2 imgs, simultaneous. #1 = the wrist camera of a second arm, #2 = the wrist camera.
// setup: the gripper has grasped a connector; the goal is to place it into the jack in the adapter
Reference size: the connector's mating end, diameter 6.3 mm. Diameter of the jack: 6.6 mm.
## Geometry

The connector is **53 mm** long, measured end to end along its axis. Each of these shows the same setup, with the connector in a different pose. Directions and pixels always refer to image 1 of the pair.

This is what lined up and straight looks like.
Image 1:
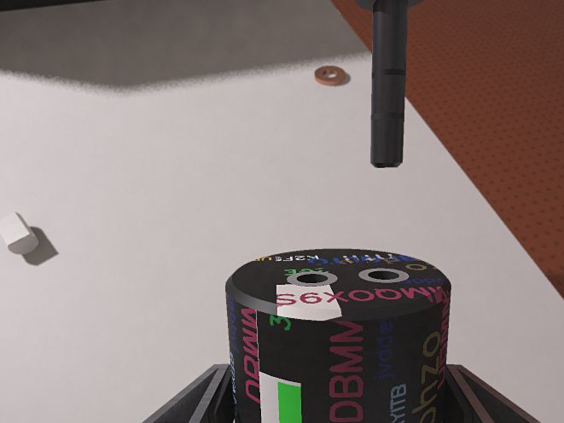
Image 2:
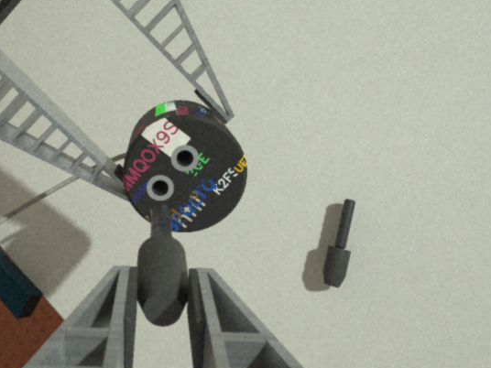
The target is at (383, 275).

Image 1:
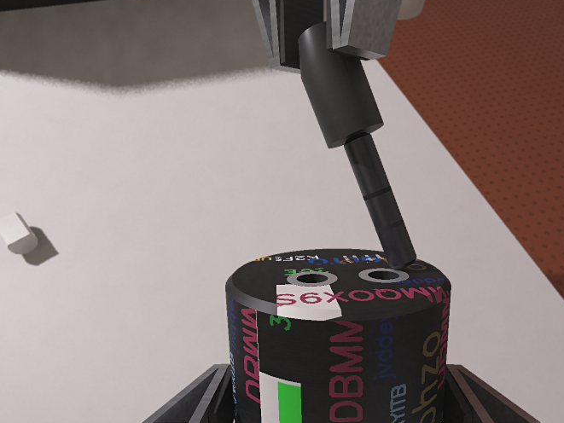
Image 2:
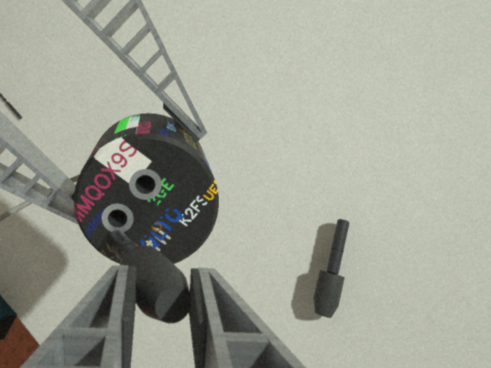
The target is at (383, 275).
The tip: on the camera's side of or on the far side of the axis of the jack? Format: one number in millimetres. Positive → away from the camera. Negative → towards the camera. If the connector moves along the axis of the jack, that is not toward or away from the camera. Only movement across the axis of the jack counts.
5.3
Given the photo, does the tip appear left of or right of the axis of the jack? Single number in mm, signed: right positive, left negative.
4.4
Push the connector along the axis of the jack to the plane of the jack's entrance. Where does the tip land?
(404, 269)

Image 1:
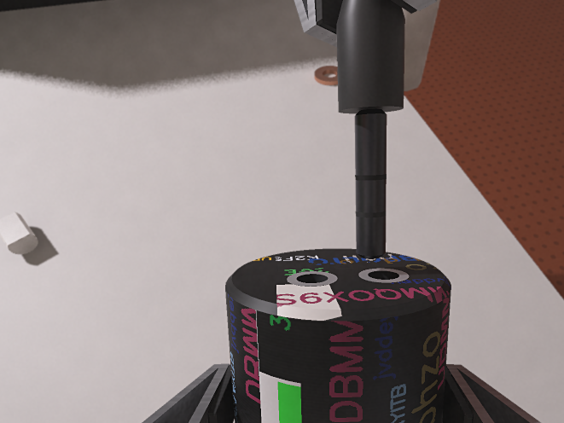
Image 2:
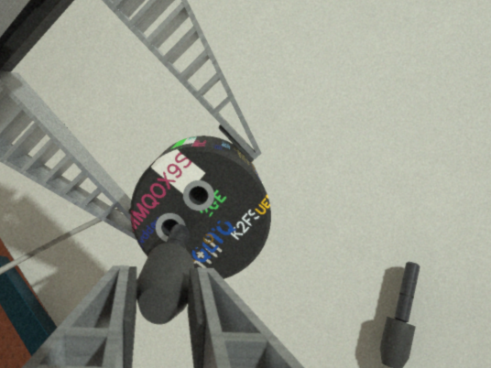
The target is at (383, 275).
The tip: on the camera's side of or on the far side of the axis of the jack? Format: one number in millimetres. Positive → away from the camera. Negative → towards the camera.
2.4
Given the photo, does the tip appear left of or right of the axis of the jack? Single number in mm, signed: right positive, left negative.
-2.8
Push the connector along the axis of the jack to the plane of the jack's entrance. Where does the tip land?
(370, 271)
